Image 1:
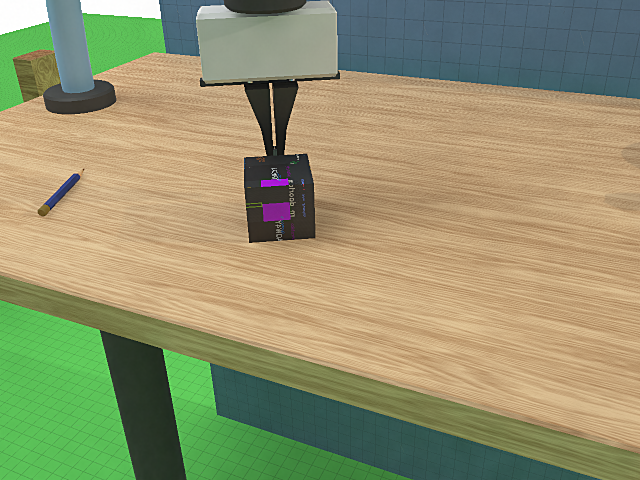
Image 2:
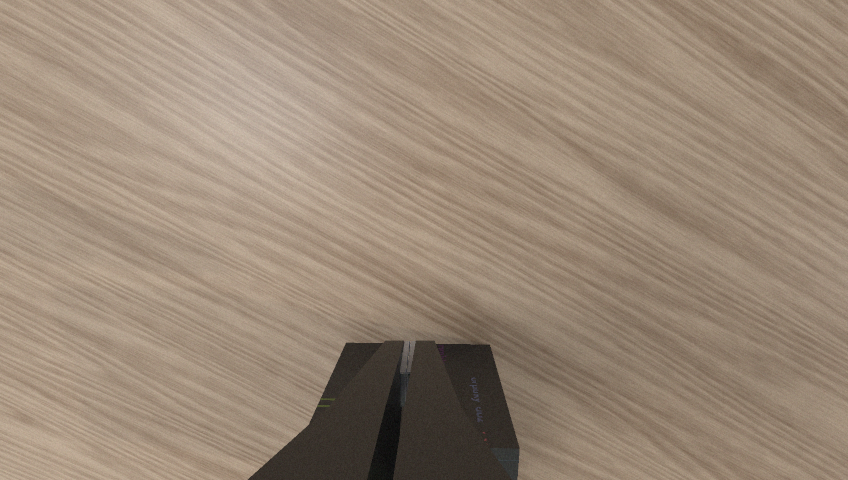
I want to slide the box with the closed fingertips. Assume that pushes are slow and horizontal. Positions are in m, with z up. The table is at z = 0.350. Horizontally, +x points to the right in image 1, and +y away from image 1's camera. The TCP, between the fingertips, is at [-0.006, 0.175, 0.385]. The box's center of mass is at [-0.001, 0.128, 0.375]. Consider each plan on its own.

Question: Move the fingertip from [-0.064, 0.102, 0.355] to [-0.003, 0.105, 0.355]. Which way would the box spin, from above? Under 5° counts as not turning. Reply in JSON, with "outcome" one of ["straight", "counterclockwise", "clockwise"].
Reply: {"outcome": "counterclockwise"}

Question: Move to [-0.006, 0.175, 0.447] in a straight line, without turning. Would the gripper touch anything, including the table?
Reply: No

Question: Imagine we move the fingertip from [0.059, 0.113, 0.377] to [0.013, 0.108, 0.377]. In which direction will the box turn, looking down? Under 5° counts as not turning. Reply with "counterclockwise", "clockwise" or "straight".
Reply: clockwise
